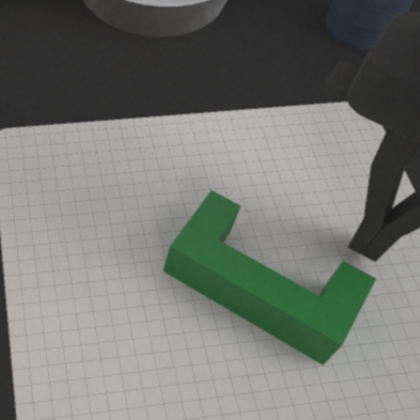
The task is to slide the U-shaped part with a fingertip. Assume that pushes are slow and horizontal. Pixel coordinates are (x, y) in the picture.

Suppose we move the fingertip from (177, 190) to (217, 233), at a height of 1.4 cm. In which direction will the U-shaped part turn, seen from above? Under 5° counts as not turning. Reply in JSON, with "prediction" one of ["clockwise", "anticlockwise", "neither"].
{"prediction": "neither"}
